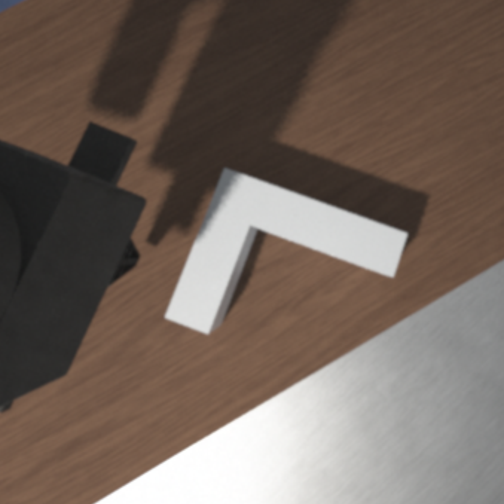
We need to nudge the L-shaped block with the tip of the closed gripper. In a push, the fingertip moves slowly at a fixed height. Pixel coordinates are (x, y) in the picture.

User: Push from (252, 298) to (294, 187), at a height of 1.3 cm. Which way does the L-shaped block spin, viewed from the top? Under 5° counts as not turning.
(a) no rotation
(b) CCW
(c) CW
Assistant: a
